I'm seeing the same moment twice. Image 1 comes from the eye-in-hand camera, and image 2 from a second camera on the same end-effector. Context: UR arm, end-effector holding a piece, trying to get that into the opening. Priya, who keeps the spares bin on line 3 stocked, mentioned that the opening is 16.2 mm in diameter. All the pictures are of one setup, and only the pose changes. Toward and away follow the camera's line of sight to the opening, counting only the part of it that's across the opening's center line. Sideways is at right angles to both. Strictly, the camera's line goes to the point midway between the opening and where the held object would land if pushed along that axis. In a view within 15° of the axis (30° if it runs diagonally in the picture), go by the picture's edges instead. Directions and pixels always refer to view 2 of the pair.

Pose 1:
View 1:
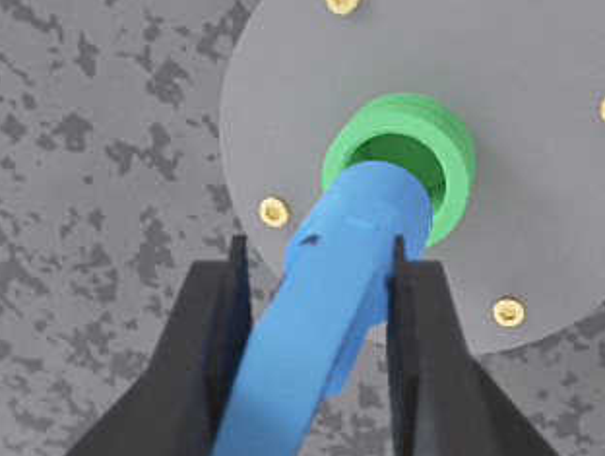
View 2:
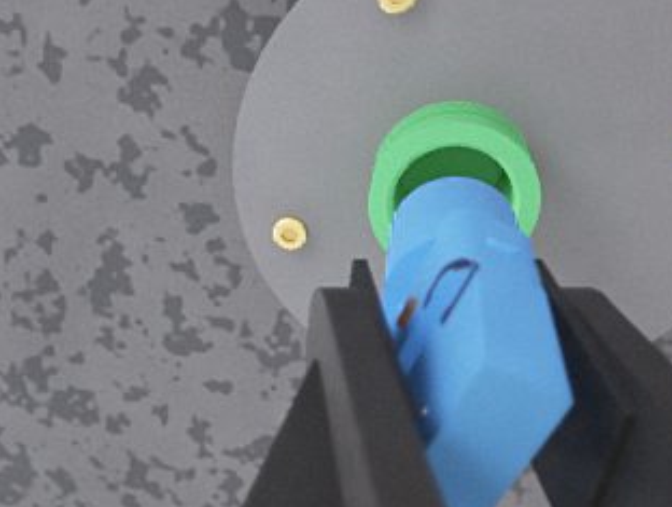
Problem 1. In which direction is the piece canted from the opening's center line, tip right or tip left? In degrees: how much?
0°
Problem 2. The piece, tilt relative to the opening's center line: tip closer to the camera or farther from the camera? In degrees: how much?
0°
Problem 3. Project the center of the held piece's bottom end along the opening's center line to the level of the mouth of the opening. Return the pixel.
x=451, y=204
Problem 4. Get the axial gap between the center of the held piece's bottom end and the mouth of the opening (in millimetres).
8 mm

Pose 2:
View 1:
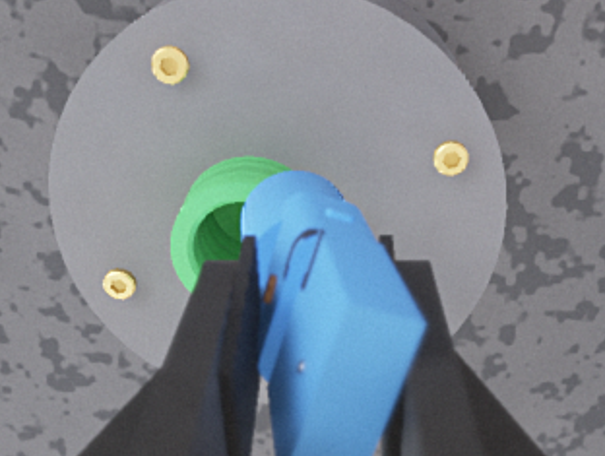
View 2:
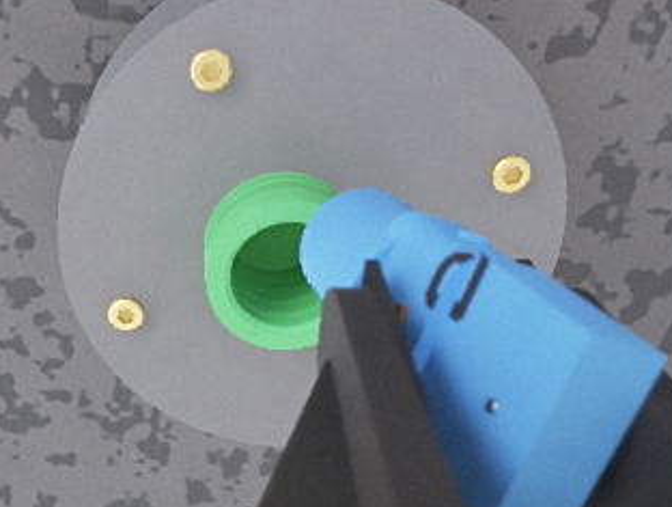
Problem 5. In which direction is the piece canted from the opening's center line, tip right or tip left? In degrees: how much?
Left, 10°
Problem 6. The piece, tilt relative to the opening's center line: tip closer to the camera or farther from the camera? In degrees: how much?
Farther, 1°
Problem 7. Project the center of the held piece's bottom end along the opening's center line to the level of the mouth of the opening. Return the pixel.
x=348, y=234
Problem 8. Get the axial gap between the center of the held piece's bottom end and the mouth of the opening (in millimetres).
1 mm

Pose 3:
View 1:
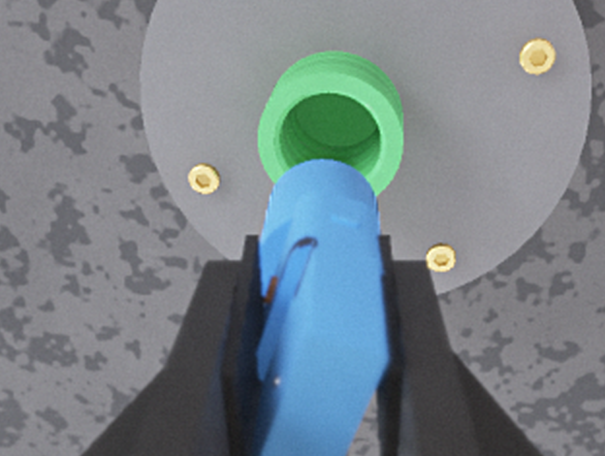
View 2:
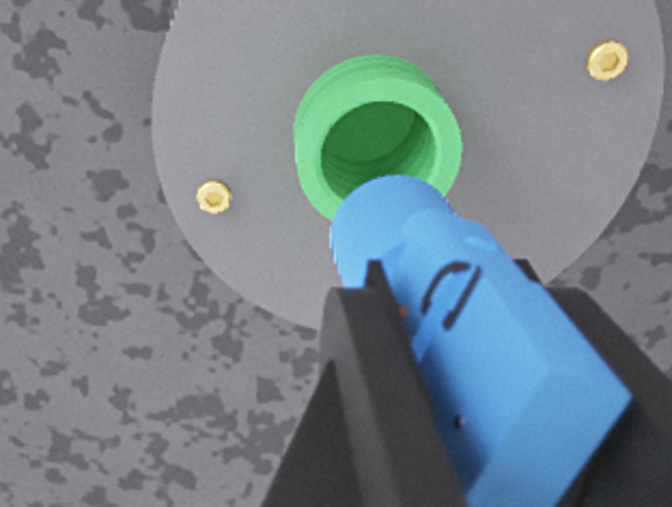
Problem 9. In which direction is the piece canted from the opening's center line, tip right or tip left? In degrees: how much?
Left, 5°
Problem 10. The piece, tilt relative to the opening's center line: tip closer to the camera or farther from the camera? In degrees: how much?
Farther, 2°
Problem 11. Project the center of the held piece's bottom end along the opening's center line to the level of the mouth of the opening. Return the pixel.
x=375, y=187
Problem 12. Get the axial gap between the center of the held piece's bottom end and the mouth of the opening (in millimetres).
12 mm

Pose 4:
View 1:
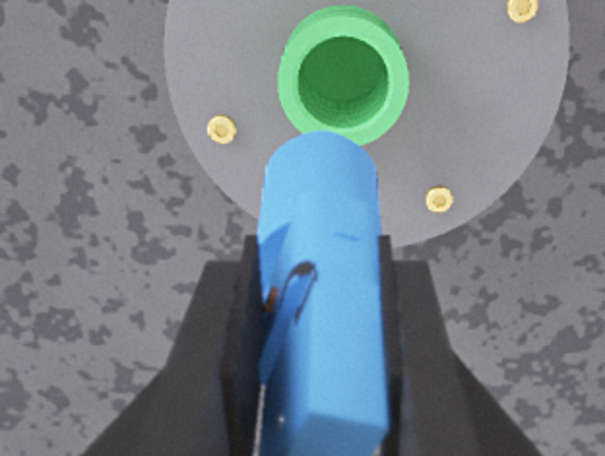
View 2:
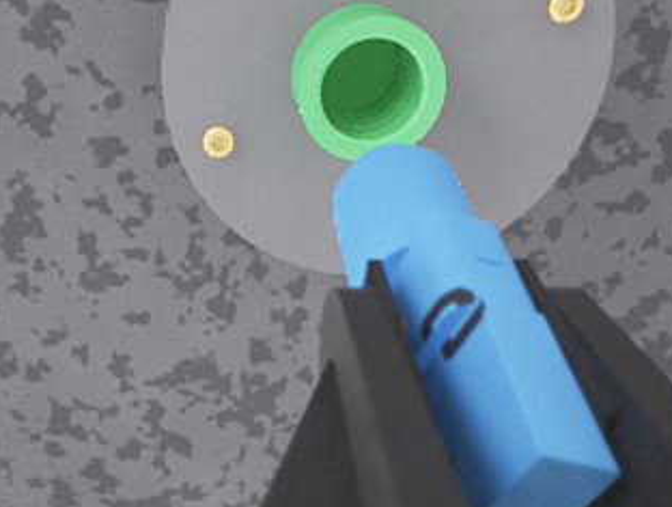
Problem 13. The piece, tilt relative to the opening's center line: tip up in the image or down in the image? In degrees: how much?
Up, 13°
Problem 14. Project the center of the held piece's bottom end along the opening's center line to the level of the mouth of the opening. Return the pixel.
x=349, y=119
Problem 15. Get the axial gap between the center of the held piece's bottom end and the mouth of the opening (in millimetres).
30 mm

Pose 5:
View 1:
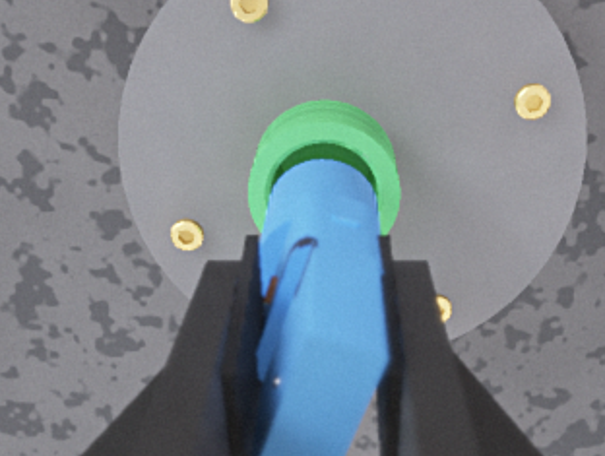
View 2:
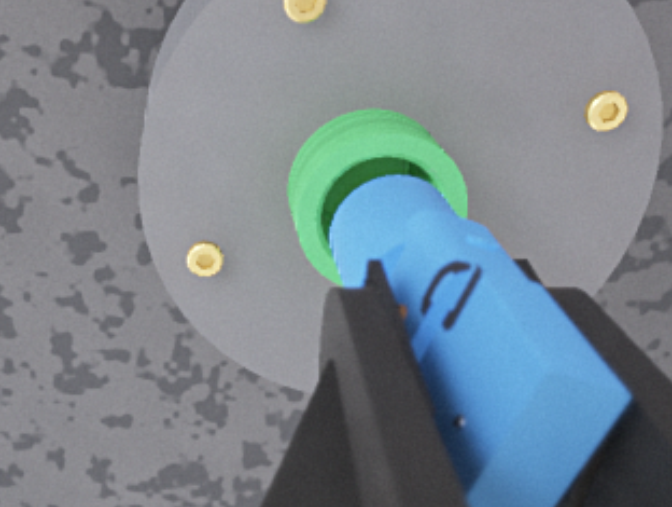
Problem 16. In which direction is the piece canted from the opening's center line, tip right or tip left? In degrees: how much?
0°
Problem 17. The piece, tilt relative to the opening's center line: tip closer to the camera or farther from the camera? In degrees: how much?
0°
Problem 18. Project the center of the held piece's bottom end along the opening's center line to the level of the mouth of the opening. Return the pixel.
x=381, y=216
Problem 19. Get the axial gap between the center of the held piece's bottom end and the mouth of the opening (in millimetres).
2 mm
